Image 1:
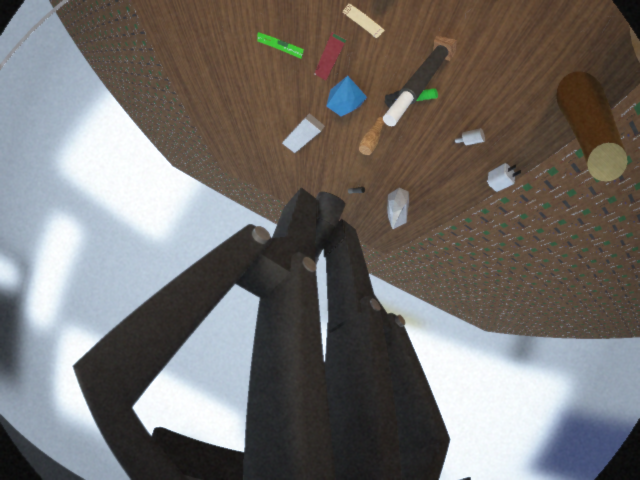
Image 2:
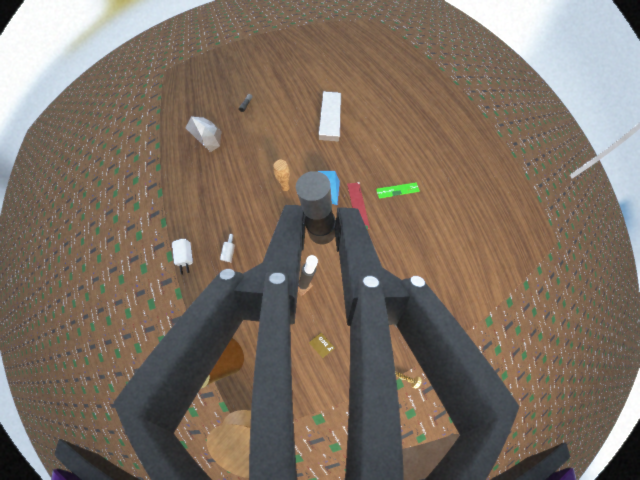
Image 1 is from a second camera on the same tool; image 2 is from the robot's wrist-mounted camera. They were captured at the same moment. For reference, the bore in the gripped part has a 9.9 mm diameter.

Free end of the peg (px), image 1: (389, 120)
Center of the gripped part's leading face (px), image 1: (332, 198)
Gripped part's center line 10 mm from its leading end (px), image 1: (324, 216)
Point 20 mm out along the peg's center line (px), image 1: (375, 139)
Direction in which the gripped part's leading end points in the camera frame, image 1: [0.41, -0.90, 0.16]
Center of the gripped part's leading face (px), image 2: (322, 231)
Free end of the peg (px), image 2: (312, 260)
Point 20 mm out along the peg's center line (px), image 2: (314, 254)
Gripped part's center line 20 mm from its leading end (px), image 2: (319, 215)
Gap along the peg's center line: 67 mm
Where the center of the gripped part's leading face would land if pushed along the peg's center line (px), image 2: (311, 261)
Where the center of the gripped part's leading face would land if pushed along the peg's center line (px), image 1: (389, 120)
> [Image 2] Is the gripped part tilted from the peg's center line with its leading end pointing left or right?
Right
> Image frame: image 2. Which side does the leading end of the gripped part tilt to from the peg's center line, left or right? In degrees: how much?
12° right
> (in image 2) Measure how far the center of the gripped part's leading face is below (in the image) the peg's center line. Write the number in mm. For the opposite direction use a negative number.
0
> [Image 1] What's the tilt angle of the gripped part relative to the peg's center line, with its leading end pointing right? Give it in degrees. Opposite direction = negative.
-11
